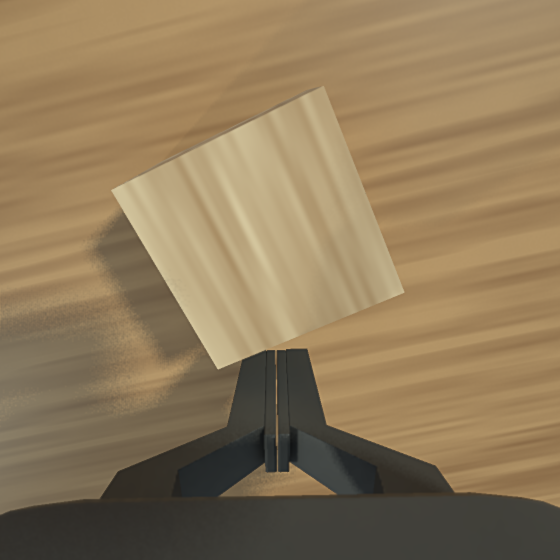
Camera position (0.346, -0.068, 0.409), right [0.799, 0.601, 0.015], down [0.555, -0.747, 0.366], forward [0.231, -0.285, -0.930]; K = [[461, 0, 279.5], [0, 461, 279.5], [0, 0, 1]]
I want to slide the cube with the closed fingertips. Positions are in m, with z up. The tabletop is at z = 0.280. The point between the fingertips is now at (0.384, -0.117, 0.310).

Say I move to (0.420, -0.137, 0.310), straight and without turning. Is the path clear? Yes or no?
Yes

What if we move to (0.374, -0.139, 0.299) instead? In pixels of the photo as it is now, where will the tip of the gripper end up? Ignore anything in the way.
(201, 379)

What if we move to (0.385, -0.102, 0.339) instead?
(336, 396)
